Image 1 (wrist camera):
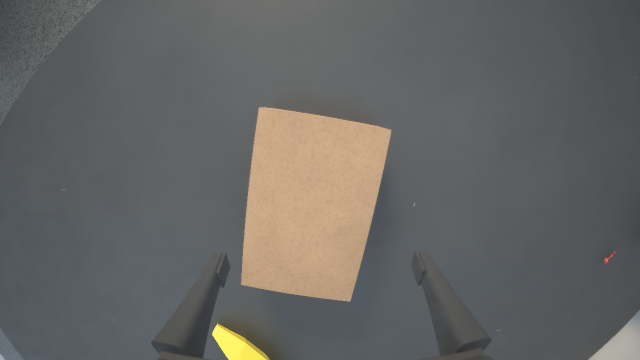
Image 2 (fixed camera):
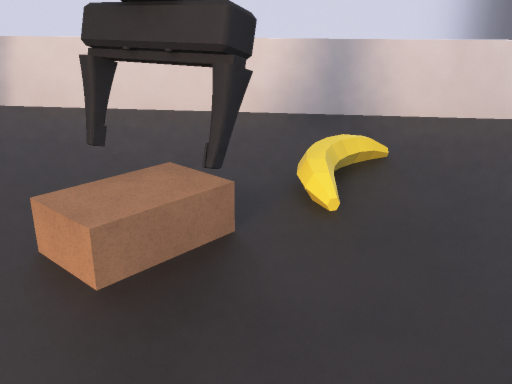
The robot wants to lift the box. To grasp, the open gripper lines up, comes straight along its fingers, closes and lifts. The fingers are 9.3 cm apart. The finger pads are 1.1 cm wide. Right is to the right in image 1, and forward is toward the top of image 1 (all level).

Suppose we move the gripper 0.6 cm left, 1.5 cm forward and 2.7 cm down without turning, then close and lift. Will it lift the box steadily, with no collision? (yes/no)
yes

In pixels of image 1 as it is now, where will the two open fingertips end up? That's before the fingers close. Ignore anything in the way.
[229, 213] and [392, 211]

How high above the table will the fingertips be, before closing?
2.3 cm

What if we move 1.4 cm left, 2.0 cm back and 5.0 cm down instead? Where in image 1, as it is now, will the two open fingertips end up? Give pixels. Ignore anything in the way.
[232, 249] and [367, 249]

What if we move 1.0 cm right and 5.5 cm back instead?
[258, 338] and [414, 333]

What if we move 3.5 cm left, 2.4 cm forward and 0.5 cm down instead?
[165, 209] and [345, 211]

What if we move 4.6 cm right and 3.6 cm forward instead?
[320, 191] and [500, 187]
